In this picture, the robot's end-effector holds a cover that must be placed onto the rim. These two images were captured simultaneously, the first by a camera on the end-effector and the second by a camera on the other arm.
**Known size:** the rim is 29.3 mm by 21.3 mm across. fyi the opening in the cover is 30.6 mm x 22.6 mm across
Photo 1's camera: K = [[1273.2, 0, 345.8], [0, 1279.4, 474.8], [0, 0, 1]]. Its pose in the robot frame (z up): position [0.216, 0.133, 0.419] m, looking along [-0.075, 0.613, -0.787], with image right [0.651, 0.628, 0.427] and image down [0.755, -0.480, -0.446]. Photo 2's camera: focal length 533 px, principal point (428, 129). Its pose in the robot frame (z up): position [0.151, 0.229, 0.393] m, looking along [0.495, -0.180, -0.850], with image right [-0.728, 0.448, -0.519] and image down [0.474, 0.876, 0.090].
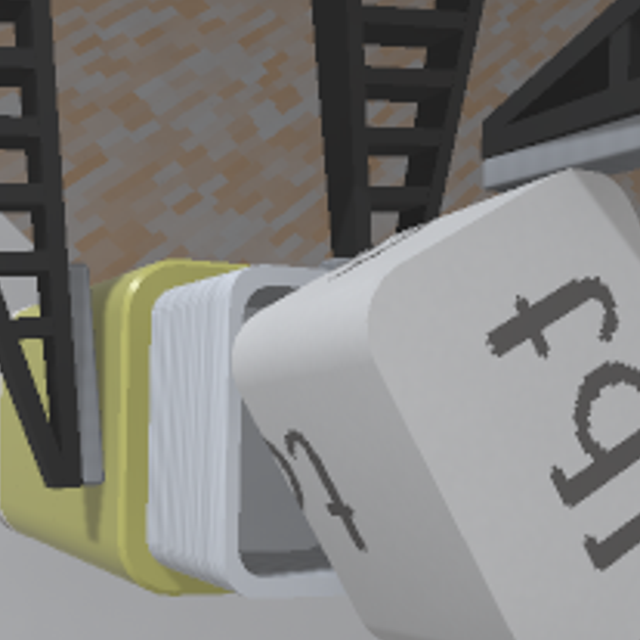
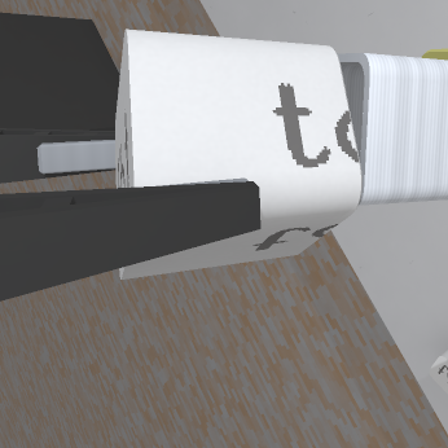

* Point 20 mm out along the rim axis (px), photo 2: (192, 119)
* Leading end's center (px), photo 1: (408, 437)

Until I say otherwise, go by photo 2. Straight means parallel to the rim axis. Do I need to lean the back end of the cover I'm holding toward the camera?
No.

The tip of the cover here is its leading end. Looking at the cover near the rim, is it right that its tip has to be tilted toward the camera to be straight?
Yes
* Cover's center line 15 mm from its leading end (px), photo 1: (499, 430)

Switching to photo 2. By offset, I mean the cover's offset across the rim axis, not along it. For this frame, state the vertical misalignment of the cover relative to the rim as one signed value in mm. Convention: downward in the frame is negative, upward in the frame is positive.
-5.7 mm

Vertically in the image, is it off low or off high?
Low
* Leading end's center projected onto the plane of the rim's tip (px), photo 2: (328, 157)
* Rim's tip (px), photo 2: (330, 122)
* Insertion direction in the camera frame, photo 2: [0.87, 0.01, 0.50]

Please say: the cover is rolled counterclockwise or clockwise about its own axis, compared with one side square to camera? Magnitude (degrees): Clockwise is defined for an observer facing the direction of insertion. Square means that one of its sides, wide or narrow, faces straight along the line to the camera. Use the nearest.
20.7° counterclockwise
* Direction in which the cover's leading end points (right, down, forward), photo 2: [0.84, -0.01, 0.54]
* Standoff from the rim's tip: 2.9 mm

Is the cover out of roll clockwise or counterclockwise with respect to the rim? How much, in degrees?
30.4° counterclockwise

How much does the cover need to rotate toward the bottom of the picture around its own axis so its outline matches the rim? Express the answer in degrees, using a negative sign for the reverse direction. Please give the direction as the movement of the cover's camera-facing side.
30.4
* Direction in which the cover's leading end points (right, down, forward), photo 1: [-0.44, 0.01, 0.90]
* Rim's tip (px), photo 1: (337, 434)

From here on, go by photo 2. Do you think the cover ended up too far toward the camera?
No

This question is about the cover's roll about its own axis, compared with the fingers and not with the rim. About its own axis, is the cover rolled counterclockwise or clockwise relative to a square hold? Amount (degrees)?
30.4° counterclockwise
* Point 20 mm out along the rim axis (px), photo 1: (448, 438)
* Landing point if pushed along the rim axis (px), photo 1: (394, 437)
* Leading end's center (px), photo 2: (310, 158)

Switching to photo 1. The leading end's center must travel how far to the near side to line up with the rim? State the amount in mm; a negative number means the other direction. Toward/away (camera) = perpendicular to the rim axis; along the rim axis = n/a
5.8

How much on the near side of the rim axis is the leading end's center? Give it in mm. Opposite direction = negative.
-5.8
